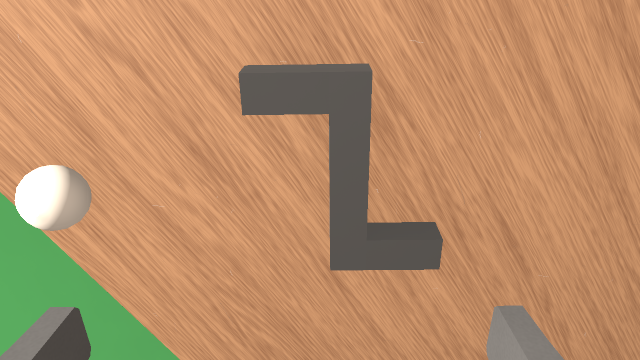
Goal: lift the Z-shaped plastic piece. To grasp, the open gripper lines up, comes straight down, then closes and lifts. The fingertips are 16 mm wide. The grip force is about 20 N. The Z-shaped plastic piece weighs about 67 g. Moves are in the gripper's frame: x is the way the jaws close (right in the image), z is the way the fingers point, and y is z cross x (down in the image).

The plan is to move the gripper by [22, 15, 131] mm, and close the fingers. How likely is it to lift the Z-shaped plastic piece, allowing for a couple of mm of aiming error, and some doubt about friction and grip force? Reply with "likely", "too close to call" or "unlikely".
likely

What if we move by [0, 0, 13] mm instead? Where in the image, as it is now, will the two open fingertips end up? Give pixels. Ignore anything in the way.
[108, 293] and [473, 292]

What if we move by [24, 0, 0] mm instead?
[178, 328] and [584, 327]

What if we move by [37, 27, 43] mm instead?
[260, 298] and [541, 297]

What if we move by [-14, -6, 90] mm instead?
[150, 166] and [388, 164]
